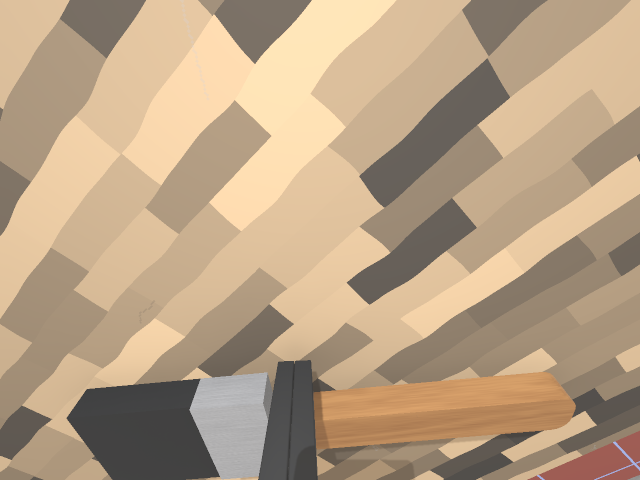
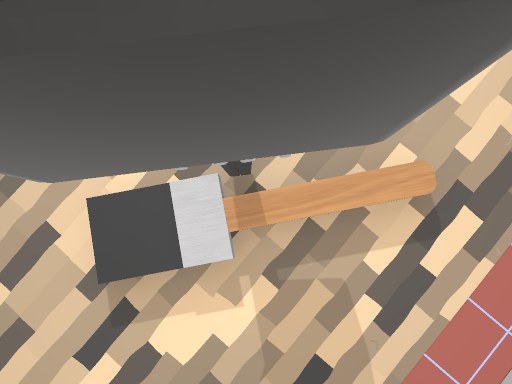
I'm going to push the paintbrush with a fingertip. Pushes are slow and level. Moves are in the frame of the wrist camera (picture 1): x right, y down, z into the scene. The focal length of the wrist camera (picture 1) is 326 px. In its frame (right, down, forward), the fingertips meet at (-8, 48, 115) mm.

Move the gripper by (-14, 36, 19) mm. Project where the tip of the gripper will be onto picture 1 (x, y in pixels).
(265, 444)

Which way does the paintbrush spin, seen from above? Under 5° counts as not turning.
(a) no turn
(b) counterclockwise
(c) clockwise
a

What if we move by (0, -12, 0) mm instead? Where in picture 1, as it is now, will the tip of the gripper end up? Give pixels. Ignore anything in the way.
(296, 341)

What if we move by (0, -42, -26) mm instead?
(289, 264)

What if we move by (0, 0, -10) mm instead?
(293, 389)
